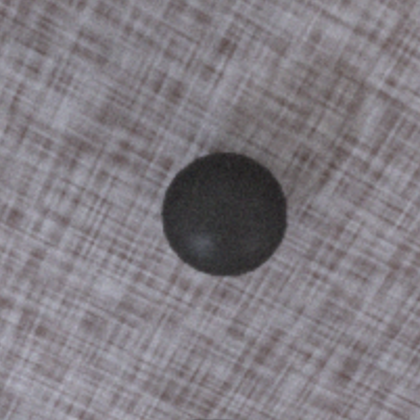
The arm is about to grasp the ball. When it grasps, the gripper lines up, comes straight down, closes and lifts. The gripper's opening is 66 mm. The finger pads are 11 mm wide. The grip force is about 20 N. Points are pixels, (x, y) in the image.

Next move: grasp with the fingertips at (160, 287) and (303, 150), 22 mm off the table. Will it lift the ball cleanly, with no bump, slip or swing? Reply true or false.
true
